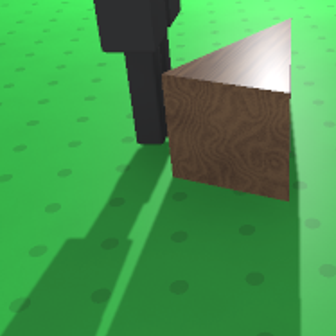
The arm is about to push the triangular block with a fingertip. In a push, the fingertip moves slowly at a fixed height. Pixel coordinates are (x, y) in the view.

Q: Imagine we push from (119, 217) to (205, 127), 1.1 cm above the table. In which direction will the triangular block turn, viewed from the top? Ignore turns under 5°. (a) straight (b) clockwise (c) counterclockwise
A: b
